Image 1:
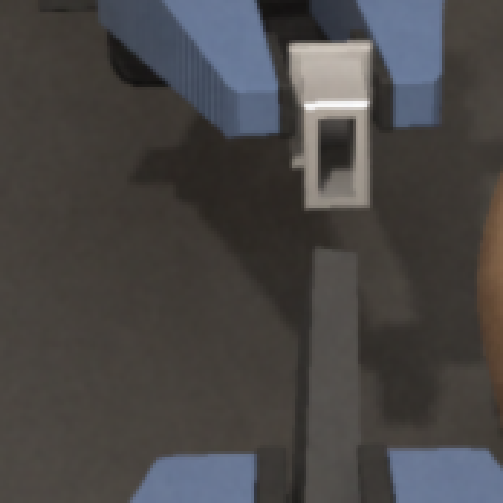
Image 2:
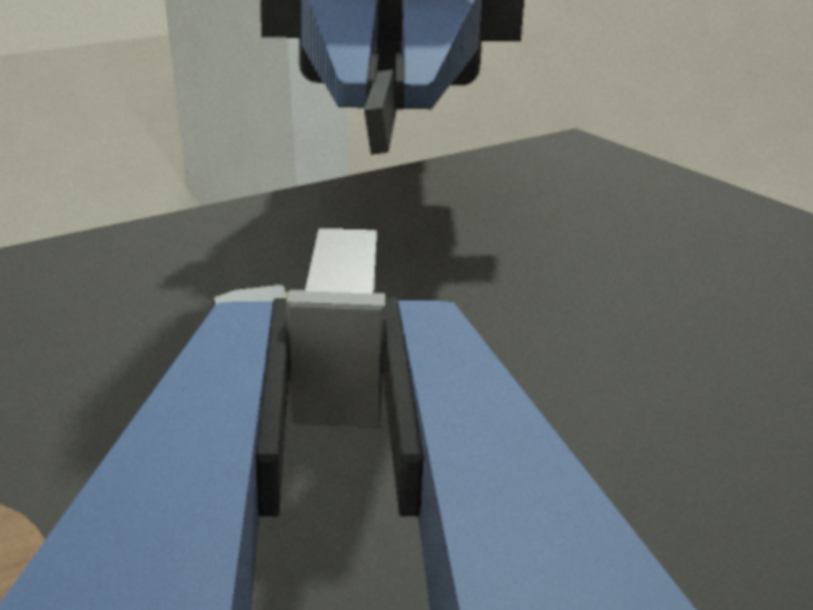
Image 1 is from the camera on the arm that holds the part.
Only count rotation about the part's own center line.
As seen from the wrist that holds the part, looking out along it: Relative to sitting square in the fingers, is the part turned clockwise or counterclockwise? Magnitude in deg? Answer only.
clockwise, 10°

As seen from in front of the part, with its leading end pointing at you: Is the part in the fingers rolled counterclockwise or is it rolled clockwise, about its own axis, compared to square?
counterclockwise

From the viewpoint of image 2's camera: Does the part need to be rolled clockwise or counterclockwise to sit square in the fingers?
clockwise

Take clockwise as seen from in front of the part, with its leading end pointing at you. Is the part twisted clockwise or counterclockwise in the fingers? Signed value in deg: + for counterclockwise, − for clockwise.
10
